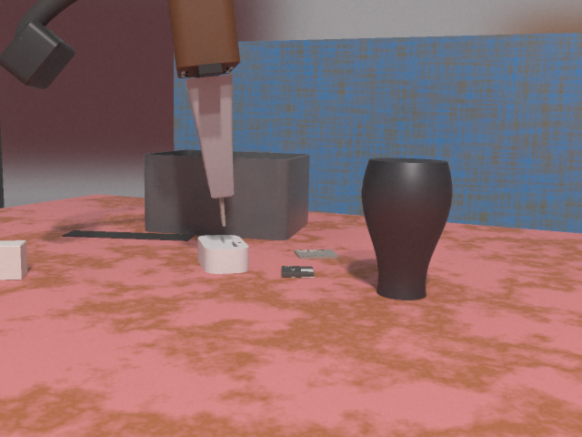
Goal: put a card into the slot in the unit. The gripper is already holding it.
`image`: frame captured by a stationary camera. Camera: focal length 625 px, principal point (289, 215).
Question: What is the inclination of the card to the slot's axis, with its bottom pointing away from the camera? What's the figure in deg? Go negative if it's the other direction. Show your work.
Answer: If it were straight, the card would be seen about 81° from end-on
It's seen about 79° from end-on
Its top leans 81 - 79 = 2° closer to the camera, so its bottom points farther from the camera
Answer: 2
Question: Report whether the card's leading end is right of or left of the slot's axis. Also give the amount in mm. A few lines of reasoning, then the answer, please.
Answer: Bottom at (223, 223), slot at (233, 243)
Gap along the axis ≈ 15.0 mm
Pushed straight in, it lands at (223, 243)
Its miss has a component of 10.4 px left
Scale that way ≈ 1.38 px/mm
Offset = 10.4 / 1.38 = 7.5 mm
Answer: 7.5 mm left
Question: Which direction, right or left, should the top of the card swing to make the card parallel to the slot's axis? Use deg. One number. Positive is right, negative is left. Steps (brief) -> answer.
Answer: Bottom at (223, 223)
10 mm back along its center line: (222, 209)
If it were straight, that would be at (223, 209)
The difference has a component of 1.2 px left
At about 1.39 px/mm, that's 1.2 / 1.39 = 0.9 mm
Its top leans asin(0.9 / 10) = 5° that way, so its bottom points right
Answer: 5
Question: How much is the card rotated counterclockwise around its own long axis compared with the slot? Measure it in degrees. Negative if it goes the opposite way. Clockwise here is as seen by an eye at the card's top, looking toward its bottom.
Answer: -6
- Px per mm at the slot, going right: 1.4
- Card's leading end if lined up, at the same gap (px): (233, 222)
